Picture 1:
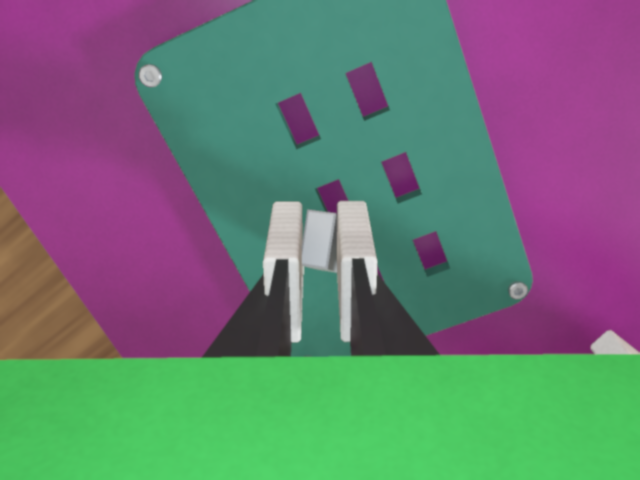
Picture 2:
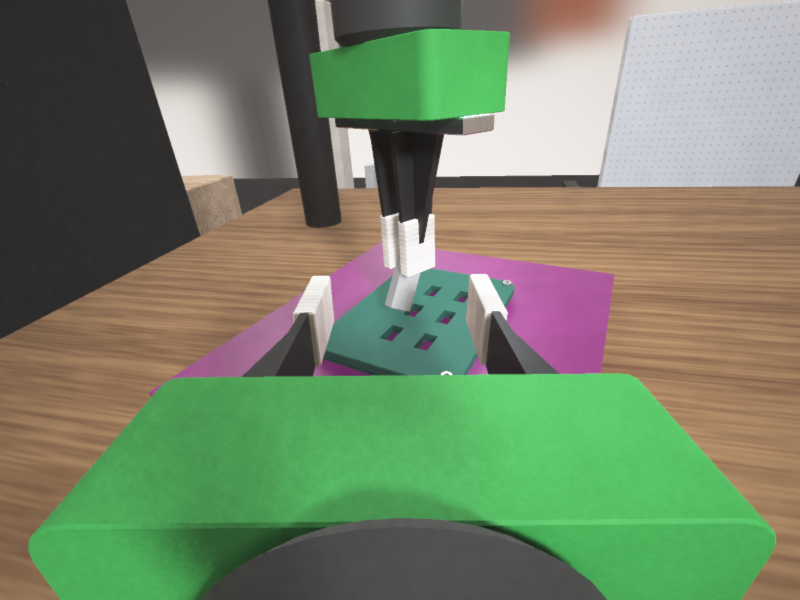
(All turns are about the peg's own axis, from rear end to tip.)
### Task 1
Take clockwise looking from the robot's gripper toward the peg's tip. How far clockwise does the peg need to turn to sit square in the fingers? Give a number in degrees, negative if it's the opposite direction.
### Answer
-10
